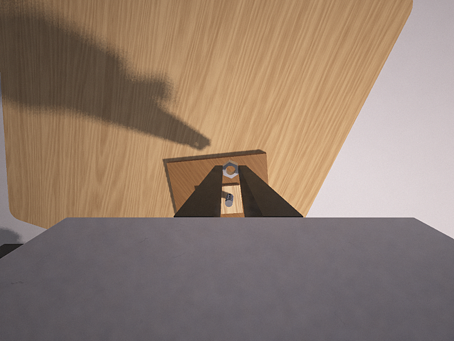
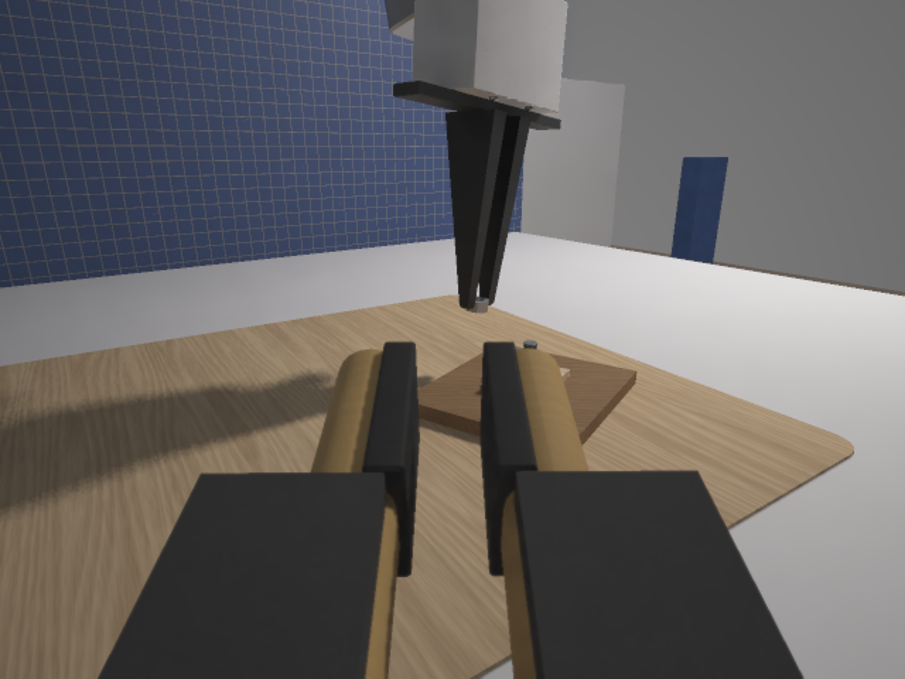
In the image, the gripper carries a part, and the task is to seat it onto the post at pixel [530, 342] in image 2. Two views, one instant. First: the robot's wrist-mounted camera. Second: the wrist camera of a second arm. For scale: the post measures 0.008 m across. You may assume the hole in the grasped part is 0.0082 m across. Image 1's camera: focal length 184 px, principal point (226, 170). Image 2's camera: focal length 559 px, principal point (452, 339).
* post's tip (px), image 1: (228, 203)
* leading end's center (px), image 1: (230, 167)
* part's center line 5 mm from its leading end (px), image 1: (230, 169)
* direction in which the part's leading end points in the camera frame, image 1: [0.06, -0.36, 0.93]
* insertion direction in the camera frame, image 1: [0.09, -0.29, 0.95]
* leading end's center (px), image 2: (476, 310)
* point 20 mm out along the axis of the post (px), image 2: (532, 307)
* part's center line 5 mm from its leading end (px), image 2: (477, 302)
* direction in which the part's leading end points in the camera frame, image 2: [-0.08, 0.94, 0.34]
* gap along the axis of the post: 11.0 mm
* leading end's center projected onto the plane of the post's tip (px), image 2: (476, 327)
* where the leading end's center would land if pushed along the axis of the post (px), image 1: (231, 164)

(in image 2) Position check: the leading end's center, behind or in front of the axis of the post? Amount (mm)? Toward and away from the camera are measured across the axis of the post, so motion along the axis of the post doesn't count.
24.9 mm behind

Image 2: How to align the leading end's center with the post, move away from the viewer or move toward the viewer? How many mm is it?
24.9 mm toward

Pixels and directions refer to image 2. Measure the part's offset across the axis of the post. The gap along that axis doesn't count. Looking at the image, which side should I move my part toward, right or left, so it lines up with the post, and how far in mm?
Right, 31.7 mm

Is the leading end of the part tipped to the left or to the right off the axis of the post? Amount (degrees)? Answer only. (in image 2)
5 degrees left

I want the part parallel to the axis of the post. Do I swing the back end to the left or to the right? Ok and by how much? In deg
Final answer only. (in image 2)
5 degrees left
